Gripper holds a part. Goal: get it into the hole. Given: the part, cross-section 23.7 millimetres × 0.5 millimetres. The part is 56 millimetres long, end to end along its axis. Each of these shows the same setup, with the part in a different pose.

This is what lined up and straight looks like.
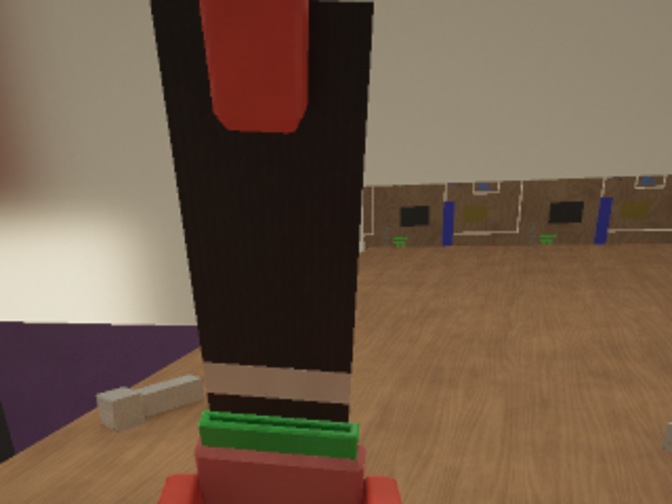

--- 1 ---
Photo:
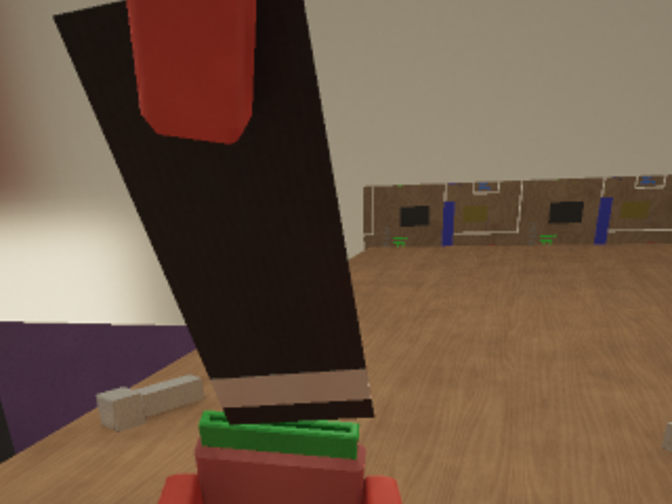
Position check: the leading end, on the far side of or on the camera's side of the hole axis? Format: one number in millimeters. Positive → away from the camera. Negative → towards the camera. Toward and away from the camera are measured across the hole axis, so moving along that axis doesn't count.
-5.6
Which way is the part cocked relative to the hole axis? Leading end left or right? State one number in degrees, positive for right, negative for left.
12
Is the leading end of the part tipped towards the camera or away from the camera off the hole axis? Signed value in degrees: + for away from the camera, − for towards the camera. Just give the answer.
5
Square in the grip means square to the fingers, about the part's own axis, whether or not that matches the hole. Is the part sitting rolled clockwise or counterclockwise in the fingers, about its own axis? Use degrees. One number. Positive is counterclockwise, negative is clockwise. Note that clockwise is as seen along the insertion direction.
-1
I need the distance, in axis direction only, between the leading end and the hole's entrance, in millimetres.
5.2

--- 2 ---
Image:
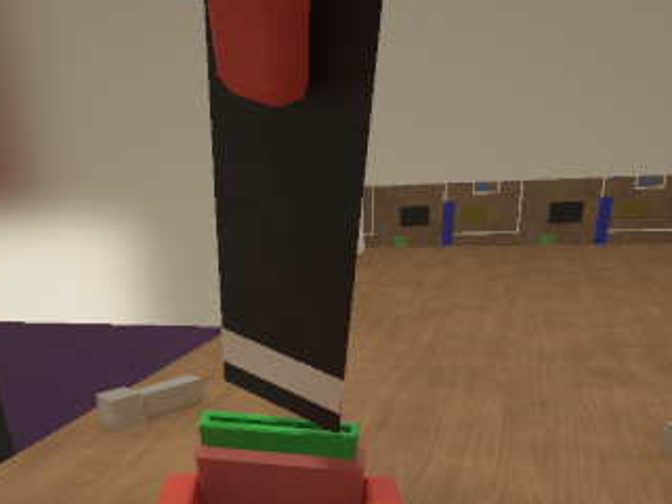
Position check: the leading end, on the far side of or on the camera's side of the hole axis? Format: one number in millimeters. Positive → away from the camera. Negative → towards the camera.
-0.1
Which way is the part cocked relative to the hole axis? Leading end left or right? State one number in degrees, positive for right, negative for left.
-3
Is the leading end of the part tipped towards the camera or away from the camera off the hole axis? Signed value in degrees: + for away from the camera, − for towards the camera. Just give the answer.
-3
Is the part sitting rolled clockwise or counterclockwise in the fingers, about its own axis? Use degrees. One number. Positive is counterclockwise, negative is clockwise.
8
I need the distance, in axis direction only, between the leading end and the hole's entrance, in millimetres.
3.8

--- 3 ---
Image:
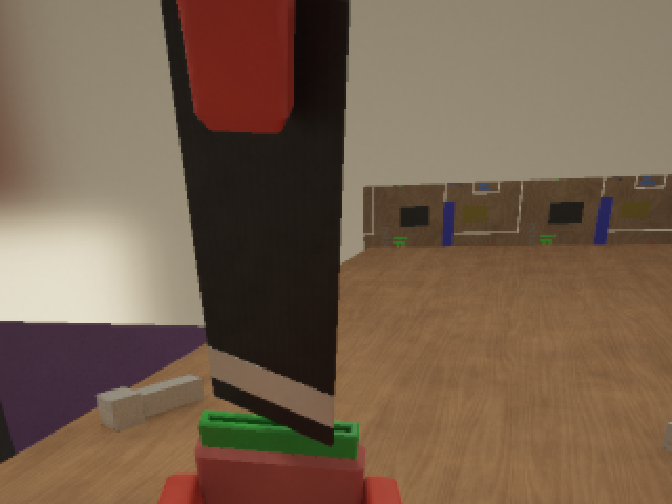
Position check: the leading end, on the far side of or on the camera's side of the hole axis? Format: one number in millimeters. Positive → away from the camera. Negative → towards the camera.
-2.5
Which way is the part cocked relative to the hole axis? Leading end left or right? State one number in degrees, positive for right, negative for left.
0
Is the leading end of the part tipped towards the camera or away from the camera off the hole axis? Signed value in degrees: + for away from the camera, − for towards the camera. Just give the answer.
0
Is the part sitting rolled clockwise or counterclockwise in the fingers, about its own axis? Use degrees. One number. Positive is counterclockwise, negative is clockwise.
-26
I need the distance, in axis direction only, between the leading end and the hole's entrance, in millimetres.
2.9

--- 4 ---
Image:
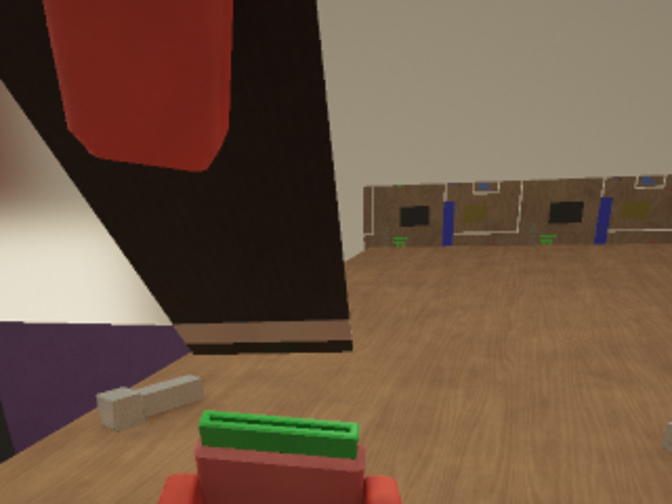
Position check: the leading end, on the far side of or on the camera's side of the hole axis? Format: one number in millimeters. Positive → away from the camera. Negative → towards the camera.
-3.8
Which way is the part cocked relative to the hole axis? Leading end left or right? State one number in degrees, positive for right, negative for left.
8
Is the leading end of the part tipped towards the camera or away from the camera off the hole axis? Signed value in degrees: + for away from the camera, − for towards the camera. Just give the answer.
31
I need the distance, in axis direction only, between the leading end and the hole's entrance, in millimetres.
17.0

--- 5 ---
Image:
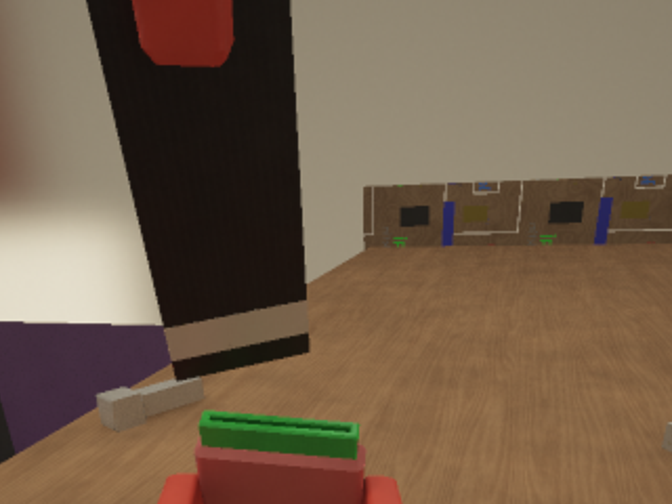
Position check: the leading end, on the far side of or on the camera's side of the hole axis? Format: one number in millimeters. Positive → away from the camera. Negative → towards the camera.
8.5
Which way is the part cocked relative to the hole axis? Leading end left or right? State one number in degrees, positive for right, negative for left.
3
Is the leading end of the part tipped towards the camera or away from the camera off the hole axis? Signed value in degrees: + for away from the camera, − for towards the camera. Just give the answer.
-2
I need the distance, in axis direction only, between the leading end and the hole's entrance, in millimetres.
5.9

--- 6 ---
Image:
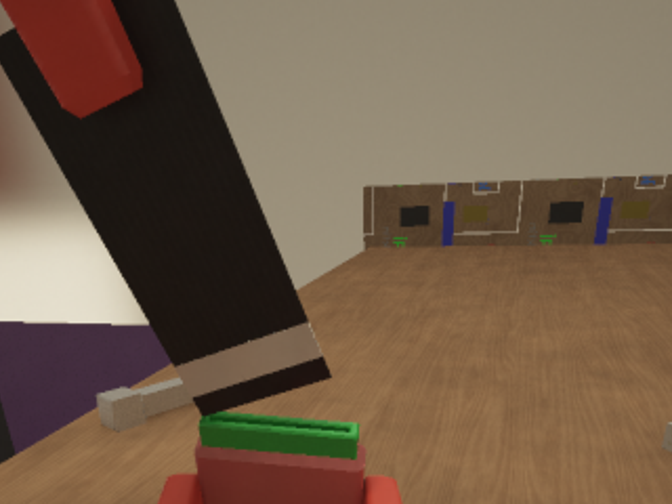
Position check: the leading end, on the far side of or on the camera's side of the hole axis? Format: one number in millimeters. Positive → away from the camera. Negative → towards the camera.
1.1
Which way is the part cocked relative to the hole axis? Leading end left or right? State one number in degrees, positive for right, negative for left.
21
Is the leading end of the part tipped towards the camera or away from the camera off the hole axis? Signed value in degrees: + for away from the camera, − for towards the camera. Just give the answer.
-12
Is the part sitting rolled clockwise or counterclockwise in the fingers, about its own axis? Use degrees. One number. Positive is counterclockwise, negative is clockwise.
0
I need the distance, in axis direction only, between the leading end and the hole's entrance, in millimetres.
4.7

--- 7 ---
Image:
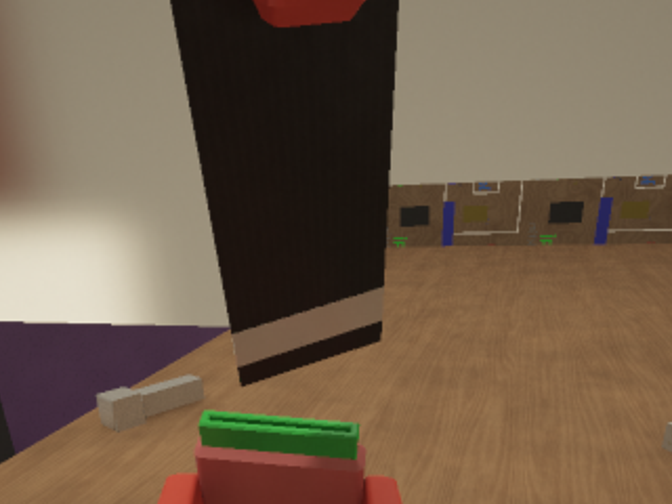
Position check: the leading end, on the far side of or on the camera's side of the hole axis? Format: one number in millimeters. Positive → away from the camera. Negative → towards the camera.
-0.6
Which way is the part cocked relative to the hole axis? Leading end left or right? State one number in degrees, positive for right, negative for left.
3
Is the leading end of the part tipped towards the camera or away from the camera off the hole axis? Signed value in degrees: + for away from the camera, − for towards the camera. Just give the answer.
6
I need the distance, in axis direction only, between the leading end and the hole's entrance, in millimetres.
12.7
